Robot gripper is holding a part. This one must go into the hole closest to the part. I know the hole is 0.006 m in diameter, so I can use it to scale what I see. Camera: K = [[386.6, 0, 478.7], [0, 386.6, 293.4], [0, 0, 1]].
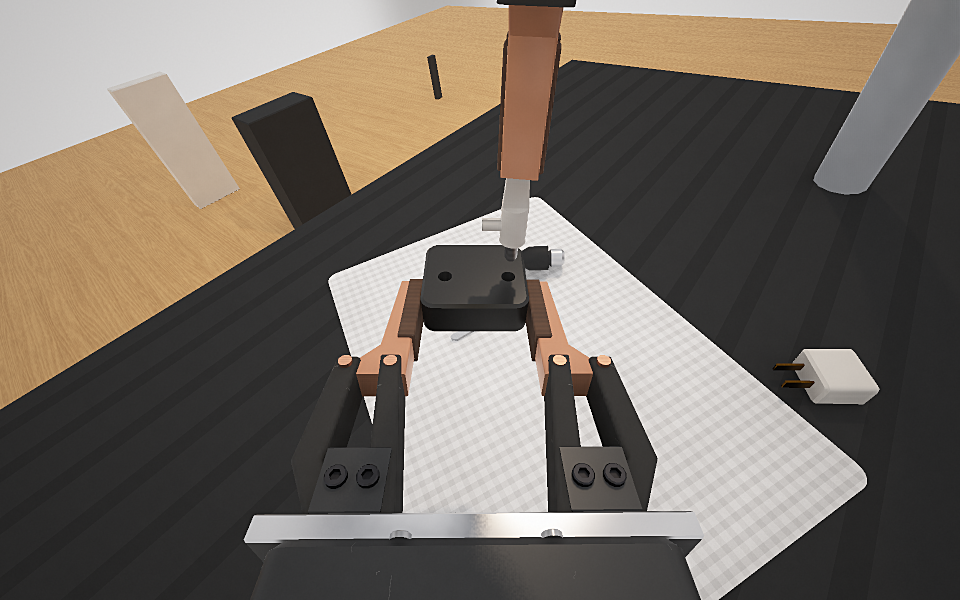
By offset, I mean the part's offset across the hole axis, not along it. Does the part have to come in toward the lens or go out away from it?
in
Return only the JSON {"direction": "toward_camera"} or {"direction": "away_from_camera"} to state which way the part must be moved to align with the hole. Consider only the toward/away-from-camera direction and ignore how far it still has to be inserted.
{"direction": "toward_camera"}
